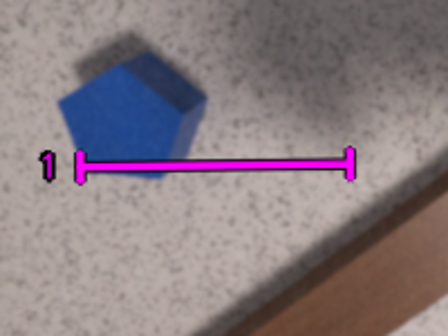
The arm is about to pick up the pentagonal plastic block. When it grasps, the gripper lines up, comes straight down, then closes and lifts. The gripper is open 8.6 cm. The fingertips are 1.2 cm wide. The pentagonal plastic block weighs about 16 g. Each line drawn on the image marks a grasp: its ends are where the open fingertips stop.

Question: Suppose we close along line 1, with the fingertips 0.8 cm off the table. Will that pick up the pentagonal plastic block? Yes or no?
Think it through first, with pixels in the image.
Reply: Open fingertips: (80, 167) and (350, 164)
Way in: clear.
The fingers overlap it by 1.2 cm from their tips.
They meet a corner or a slope.
That's too steep for friction to hold.
Answer: No
